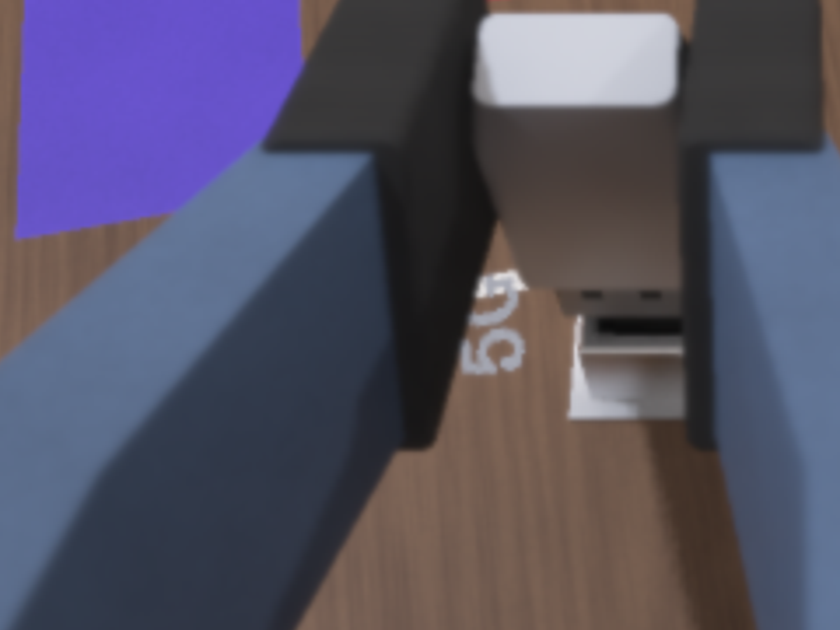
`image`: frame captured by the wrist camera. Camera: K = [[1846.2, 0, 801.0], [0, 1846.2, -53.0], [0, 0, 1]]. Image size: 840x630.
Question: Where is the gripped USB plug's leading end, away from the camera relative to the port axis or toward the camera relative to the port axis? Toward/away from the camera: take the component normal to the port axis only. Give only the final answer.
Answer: away
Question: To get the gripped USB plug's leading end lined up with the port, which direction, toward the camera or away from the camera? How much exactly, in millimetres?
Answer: 2 mm toward
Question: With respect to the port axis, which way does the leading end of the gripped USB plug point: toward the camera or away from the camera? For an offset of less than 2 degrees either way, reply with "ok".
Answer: ok
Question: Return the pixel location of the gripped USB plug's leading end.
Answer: (627, 295)
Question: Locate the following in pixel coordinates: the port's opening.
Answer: (665, 309)
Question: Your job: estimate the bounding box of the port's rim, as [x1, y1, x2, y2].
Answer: [596, 282, 734, 336]
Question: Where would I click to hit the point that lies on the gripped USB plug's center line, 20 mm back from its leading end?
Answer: (608, 206)
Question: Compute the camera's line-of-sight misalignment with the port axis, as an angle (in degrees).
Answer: 21.6
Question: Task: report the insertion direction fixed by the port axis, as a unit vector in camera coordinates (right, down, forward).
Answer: [0.00, 0.53, 0.85]
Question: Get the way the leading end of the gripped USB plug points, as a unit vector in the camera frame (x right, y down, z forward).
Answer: [0.00, 0.53, 0.85]
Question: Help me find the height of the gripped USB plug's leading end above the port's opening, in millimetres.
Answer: 1
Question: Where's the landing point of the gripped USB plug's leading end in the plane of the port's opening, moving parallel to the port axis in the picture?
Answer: (628, 299)
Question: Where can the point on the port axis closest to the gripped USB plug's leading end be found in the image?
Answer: (665, 304)
